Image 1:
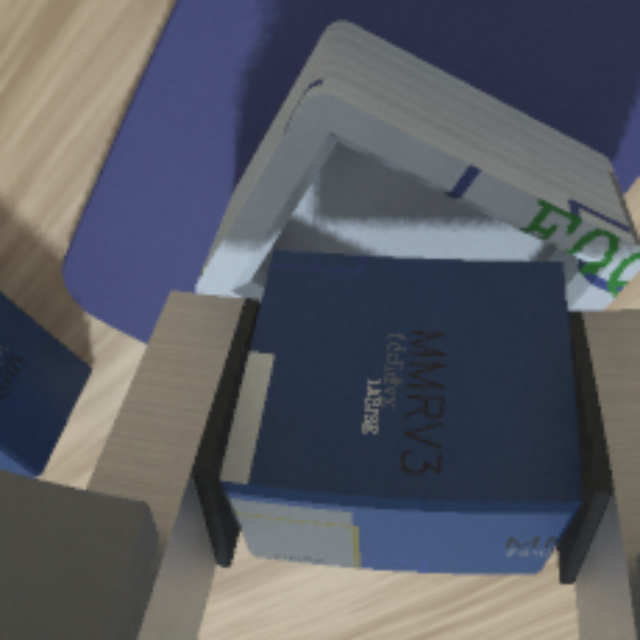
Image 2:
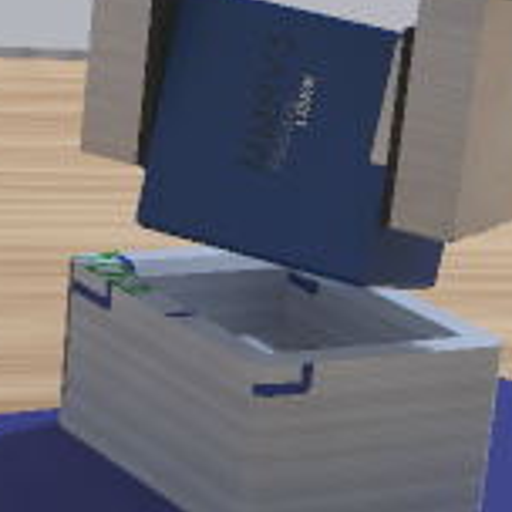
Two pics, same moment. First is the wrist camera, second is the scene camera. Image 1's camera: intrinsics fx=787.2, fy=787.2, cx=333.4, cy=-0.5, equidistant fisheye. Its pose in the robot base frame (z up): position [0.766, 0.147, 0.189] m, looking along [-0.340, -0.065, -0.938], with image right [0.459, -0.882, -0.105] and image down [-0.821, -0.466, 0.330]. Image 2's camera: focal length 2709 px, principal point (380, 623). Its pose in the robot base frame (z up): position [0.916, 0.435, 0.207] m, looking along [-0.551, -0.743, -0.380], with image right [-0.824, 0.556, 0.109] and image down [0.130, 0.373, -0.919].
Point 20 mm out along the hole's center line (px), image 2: (295, 166)
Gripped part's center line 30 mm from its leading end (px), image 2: (329, 57)
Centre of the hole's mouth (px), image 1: (416, 284)
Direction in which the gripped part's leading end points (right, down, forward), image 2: [-0.22, 0.95, 0.20]
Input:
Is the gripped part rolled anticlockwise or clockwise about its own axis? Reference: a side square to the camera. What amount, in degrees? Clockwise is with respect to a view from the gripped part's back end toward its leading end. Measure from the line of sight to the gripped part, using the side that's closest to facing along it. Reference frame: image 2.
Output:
Clockwise, 27°
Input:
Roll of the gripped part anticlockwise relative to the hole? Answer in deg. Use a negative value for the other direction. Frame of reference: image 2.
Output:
29
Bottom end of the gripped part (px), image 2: (285, 259)
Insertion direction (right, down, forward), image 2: [-0.11, 0.92, 0.38]
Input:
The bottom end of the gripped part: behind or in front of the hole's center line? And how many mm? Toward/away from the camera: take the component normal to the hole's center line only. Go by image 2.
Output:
In front, 0.4 mm
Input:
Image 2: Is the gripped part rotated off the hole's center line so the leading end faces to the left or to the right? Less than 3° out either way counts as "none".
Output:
Left
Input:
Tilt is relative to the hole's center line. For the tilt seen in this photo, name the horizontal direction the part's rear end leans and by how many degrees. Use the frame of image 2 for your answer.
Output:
Right, 7°
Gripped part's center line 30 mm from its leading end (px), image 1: (400, 501)
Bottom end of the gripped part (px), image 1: (415, 308)
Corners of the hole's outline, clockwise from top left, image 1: (336, 149), (589, 270), (480, 388), (247, 288)
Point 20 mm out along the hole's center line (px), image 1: (413, 380)
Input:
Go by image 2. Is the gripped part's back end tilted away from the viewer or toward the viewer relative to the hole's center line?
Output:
Away
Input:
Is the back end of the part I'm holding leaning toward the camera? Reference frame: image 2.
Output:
No.
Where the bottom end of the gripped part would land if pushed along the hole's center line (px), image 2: (281, 299)
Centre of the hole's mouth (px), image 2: (282, 298)
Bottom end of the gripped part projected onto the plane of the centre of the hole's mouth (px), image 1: (416, 281)
